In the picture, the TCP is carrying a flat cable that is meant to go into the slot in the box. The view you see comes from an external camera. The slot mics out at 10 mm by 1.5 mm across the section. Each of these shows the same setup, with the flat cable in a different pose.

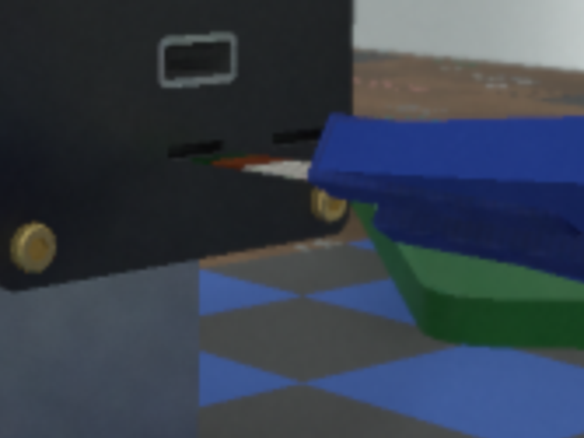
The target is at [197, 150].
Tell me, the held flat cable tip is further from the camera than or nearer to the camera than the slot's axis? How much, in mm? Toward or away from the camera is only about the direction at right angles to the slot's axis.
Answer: Further, 0.1 mm
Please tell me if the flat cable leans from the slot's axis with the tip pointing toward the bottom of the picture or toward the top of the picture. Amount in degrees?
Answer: Down, 0.7°
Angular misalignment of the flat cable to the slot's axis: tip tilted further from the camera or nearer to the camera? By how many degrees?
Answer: Nearer, 0.2°
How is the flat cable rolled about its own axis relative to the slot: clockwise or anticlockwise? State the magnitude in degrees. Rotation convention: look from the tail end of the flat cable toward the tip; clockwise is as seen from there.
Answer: 0.0°
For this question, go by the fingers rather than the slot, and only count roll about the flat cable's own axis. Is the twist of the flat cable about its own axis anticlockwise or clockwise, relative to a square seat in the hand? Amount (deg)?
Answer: Anticlockwise, 30.5°
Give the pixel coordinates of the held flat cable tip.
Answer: [214, 156]
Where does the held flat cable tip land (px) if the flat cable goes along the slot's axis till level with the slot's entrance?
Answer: [197, 153]

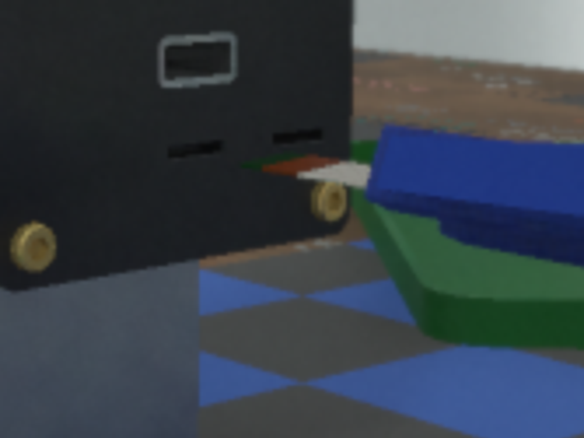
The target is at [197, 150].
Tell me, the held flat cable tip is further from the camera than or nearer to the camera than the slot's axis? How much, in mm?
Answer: Nearer, 3.4 mm
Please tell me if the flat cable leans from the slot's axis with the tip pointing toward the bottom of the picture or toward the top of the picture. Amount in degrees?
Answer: 0.0°
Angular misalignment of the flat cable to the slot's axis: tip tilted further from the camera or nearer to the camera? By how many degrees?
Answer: 0.0°
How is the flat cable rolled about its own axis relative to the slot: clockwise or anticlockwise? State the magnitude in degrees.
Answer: Anticlockwise, 3.8°
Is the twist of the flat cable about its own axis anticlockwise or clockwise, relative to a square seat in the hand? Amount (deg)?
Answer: Anticlockwise, 26.4°
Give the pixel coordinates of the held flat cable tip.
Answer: [263, 159]
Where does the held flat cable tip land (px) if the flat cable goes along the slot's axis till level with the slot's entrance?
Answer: [179, 145]

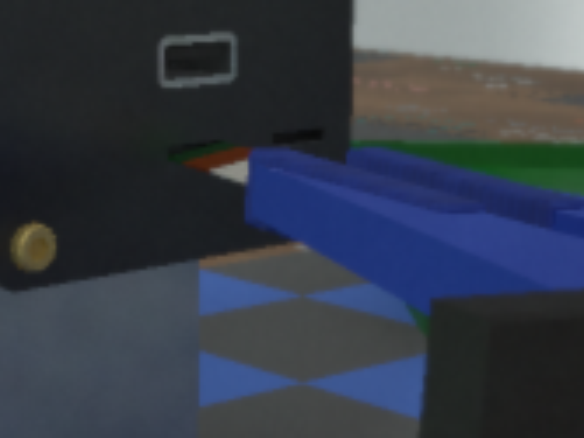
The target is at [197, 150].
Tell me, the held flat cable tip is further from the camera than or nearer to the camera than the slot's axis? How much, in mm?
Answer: Nearer, 2.3 mm
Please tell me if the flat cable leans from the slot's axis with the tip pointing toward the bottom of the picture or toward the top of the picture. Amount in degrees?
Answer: Up, 4.0°
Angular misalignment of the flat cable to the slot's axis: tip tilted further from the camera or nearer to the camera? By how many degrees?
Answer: Further, 9.9°
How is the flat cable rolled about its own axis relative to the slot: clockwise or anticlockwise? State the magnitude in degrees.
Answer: Anticlockwise, 9.6°
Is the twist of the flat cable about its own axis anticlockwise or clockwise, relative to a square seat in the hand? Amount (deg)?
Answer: Anticlockwise, 12.9°
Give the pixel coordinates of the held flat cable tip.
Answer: [196, 150]
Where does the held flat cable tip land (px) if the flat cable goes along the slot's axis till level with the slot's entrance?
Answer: [185, 148]

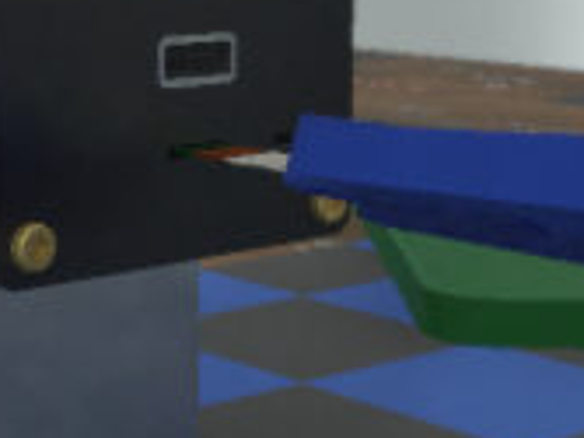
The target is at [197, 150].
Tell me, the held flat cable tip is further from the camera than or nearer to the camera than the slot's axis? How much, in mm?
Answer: Nearer, 0.2 mm
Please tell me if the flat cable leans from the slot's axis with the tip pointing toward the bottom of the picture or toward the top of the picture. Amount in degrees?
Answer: Down, 0.1°
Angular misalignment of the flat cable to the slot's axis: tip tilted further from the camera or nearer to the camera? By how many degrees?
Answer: 0.0°
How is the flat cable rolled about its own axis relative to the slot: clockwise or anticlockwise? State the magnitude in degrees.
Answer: 0.0°
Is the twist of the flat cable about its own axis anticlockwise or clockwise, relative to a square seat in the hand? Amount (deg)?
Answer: Anticlockwise, 22.2°
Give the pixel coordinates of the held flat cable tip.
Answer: [197, 147]
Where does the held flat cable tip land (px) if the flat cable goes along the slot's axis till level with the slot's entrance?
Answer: [196, 147]

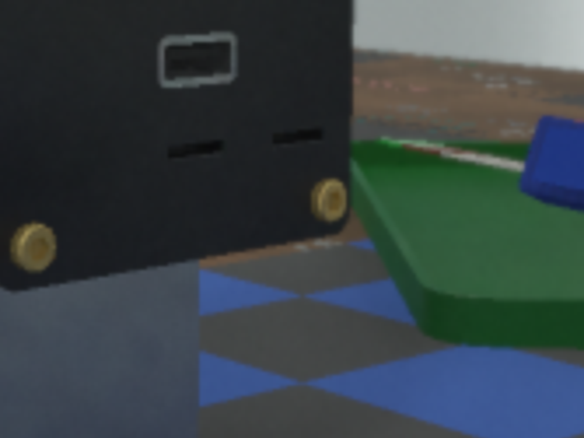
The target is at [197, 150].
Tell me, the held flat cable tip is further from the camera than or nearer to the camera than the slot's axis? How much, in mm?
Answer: Further, 5.3 mm
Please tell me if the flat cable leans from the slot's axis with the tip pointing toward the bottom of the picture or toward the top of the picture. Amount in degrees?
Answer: Up, 2.7°
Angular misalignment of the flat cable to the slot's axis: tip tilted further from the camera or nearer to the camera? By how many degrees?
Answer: Nearer, 0.6°
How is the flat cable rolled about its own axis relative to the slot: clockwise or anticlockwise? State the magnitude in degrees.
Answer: Clockwise, 8.1°
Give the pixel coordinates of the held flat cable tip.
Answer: [399, 141]
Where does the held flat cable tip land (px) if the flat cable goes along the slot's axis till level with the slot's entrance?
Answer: [230, 117]

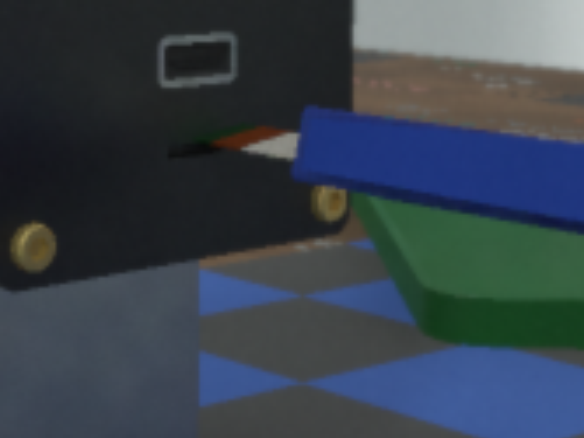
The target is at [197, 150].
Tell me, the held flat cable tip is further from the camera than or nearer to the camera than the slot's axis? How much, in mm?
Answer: Further, 2.3 mm
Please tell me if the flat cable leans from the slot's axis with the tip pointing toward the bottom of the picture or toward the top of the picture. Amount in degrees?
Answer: Up, 0.7°
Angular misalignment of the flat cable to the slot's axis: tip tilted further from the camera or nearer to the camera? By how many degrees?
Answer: Further, 3.6°
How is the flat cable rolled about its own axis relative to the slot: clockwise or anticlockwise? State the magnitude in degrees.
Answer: Anticlockwise, 9.0°
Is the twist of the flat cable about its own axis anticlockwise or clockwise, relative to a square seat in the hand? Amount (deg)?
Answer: Anticlockwise, 23.0°
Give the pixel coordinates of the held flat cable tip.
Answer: [218, 132]
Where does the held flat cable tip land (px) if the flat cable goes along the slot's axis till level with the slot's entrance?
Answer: [212, 131]

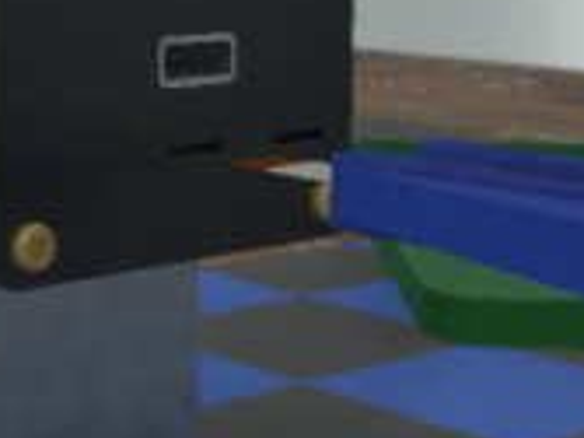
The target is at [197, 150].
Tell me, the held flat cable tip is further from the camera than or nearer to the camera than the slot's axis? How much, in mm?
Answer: 0.0 mm
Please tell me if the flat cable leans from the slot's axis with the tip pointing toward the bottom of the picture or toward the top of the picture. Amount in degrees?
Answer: 0.0°
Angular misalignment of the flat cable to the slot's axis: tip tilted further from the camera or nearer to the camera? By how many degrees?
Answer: 0.0°
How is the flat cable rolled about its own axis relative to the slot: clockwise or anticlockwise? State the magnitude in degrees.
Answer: 0.0°
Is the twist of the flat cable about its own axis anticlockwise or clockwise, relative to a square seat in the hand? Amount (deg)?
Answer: 0.0°
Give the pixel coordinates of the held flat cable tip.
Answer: [236, 157]
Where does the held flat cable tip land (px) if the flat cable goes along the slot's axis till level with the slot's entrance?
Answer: [197, 150]

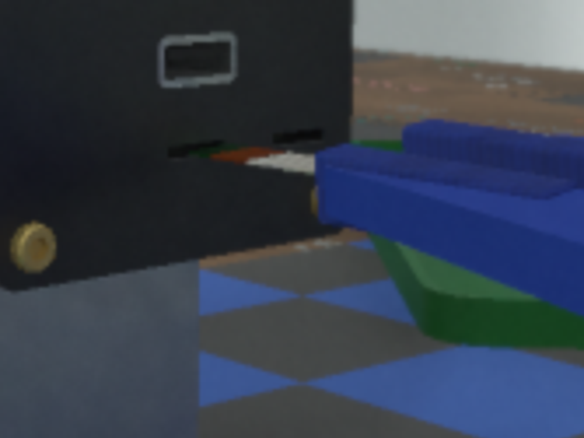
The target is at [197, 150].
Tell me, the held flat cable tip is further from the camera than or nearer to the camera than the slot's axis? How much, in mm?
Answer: Further, 1.8 mm
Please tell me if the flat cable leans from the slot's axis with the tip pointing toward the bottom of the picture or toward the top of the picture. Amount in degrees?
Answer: Down, 0.8°
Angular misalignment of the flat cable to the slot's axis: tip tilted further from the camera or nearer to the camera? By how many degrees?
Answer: Nearer, 5.1°
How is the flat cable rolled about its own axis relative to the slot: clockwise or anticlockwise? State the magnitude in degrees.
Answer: Anticlockwise, 0.9°
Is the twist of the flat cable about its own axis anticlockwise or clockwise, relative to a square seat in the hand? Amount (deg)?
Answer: Clockwise, 6.6°
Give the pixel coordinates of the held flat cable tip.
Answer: [210, 149]
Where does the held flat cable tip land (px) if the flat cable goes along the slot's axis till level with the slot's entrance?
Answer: [207, 148]
